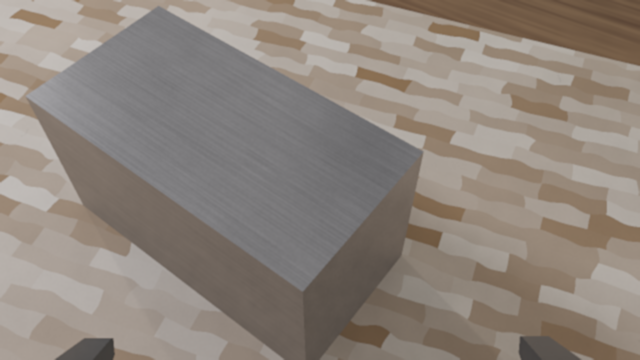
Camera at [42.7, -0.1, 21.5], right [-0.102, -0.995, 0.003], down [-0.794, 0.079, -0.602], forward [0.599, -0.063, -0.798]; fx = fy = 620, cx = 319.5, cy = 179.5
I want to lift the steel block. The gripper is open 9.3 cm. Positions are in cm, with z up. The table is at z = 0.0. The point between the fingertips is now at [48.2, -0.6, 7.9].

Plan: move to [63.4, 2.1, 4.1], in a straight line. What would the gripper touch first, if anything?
The steel block
